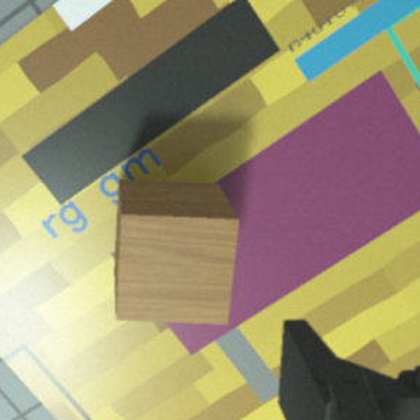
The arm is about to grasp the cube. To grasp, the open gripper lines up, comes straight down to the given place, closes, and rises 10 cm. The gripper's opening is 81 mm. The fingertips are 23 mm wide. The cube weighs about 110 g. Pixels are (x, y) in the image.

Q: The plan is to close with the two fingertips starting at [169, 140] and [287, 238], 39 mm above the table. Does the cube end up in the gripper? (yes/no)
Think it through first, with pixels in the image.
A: Way in: clear.
The fingers overlap it by 18 mm from their tips.
They meet a corner or a slope.
That's too steep for friction to hold.
Answer: no
